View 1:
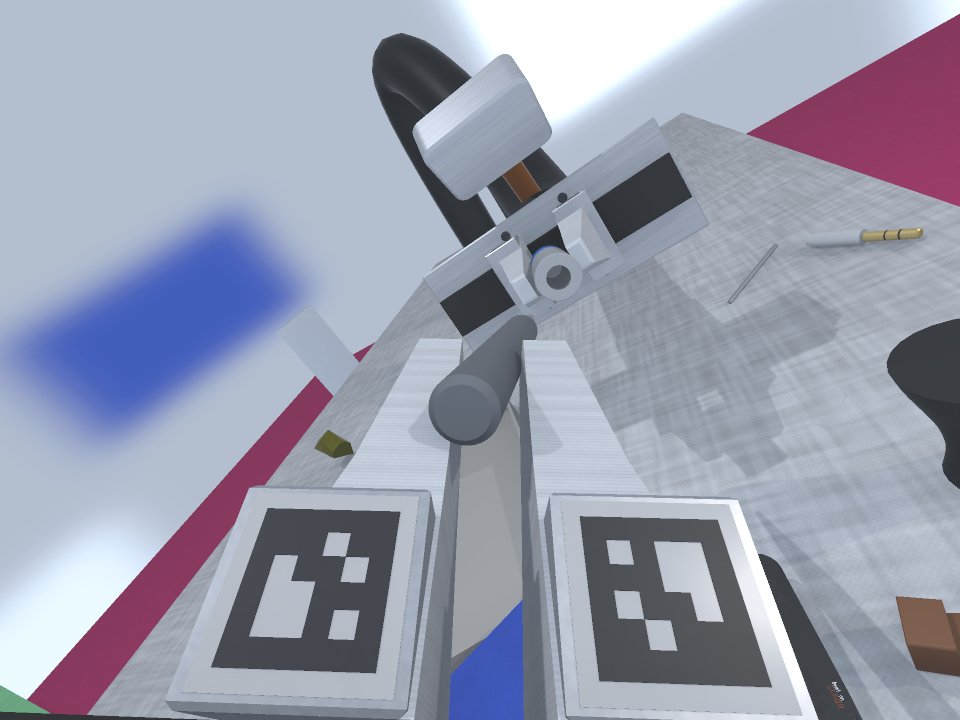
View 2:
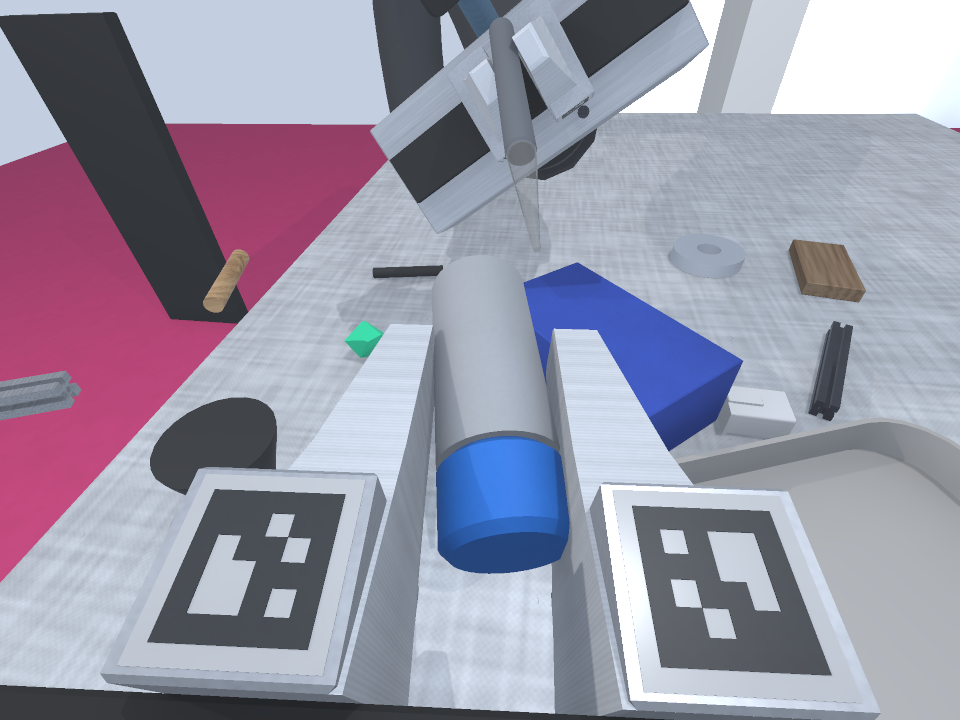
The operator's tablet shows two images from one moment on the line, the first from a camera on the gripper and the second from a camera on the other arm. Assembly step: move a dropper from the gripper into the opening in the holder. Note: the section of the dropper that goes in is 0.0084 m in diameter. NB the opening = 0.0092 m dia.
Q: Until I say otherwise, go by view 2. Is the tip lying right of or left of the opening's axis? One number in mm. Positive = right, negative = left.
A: +13.9
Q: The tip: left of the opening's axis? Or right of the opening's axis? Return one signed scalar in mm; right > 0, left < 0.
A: +13.9
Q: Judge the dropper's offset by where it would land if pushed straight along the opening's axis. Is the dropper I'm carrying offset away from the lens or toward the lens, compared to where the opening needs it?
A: It's offset away from the lens.
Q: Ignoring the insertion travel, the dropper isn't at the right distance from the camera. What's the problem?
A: It's too far from the camera.
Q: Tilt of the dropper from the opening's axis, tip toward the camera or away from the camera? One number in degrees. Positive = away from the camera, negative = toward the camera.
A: +8
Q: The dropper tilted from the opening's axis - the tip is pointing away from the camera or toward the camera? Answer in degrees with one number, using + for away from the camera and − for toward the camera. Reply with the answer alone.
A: +8
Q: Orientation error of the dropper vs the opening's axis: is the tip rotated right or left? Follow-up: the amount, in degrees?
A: left, 3°
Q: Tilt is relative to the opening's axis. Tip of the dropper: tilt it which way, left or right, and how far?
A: 3° to the right
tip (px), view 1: (531, 316)
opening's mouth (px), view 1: (558, 277)
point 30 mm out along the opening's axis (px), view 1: (567, 289)
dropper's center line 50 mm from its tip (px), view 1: (516, 337)
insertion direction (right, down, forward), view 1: [0.08, -0.30, 0.95]
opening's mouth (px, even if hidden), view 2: (477, 291)
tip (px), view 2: (536, 249)
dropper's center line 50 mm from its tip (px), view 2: (516, 125)
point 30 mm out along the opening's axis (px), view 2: (467, 208)
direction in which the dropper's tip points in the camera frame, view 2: [0.05, 0.84, -0.53]
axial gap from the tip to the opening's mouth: 17.6 mm
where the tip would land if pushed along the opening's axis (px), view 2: (551, 301)
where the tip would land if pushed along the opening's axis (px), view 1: (529, 307)
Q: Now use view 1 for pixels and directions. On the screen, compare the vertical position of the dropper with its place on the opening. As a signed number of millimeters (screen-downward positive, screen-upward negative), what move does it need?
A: -11.5 mm
